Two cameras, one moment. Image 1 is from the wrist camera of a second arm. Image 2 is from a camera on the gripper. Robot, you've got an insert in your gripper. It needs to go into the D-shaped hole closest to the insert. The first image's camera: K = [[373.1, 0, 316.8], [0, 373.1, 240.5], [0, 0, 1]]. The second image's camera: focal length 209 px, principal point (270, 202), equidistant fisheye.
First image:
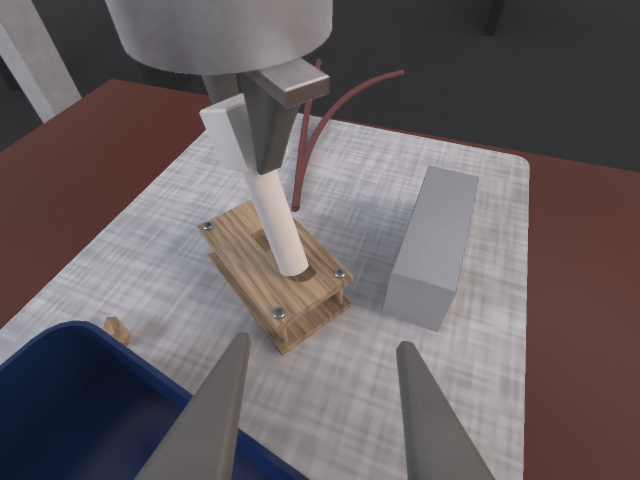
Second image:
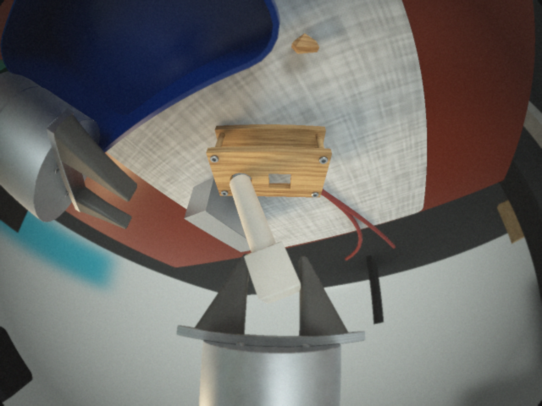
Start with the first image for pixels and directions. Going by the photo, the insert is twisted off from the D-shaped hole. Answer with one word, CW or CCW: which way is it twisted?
CCW
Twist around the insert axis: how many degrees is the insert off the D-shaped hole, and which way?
9°, counterclockwise
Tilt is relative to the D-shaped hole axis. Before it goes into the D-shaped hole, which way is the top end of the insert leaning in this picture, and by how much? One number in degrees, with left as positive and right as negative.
12°
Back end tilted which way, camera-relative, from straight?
Away from the camera.
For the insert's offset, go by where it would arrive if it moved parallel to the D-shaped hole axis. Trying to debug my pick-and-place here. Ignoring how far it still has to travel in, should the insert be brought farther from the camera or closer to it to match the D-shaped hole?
Farther
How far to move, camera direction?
2 mm away from the camera.
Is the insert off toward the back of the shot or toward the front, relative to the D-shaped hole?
Toward the front
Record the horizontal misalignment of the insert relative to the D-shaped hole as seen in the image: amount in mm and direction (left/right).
3 mm left
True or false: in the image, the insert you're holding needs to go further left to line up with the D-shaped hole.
False
